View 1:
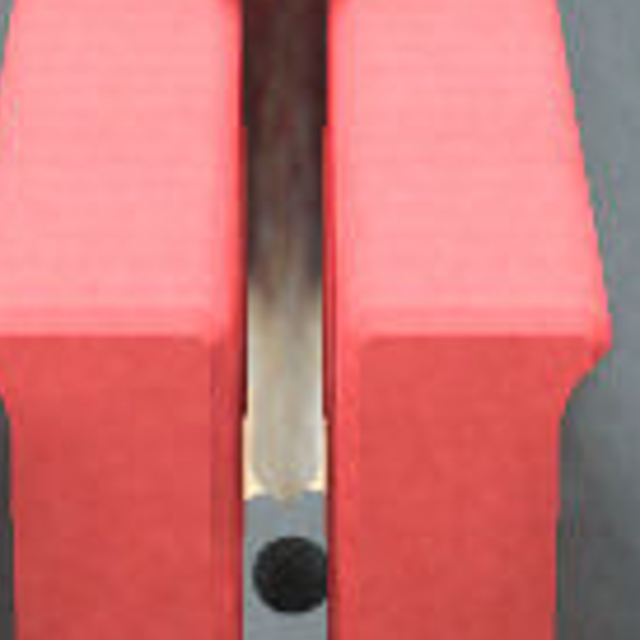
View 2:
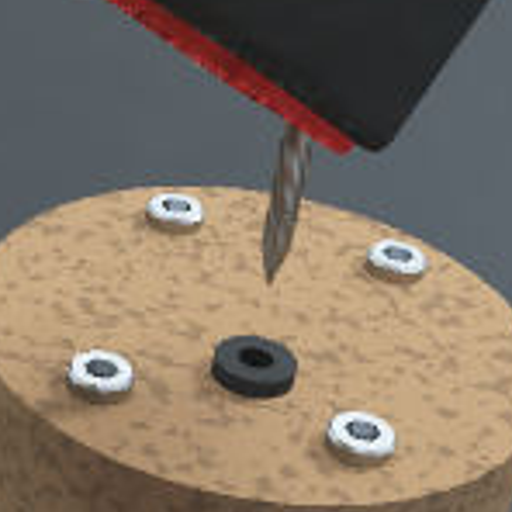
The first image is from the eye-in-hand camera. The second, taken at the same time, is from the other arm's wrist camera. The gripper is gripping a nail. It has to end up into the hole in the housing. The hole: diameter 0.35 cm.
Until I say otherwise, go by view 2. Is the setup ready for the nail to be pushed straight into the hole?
Yes. It's lined up and straight, so guide it straight in.
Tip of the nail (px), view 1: [284, 503]
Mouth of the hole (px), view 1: [292, 575]
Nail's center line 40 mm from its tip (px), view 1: [284, 13]
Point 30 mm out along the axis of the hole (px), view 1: [293, 258]
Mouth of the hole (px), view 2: [256, 358]
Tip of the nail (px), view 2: [268, 284]
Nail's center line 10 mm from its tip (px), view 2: [288, 187]
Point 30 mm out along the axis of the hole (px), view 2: [318, 60]
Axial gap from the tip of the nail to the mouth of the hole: 8 mm
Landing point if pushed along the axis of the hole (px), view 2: [252, 356]
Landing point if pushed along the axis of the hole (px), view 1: [285, 577]
